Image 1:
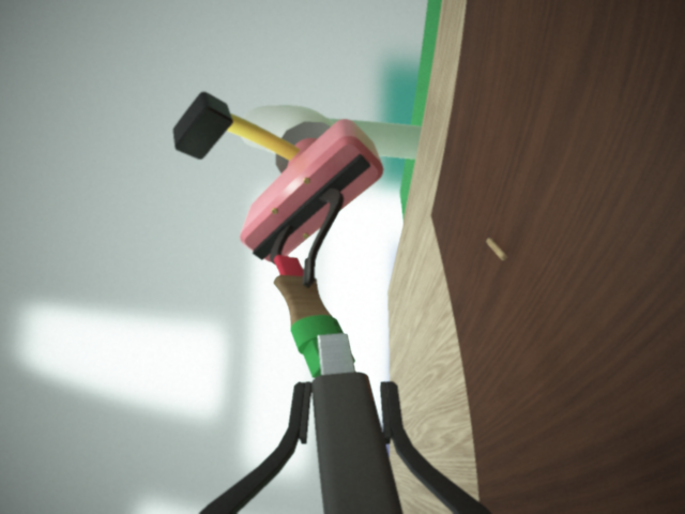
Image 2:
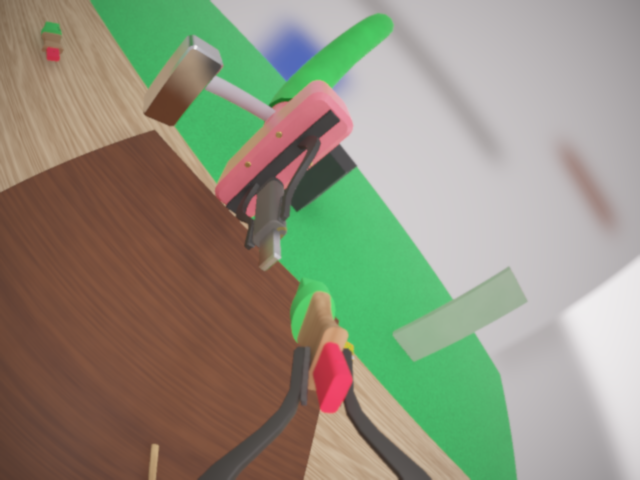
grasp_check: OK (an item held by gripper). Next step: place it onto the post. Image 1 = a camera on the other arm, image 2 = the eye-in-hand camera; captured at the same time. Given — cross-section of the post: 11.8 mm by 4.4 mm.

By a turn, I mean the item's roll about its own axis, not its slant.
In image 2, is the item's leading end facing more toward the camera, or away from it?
away

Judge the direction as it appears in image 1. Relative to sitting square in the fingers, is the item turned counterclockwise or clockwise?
counterclockwise
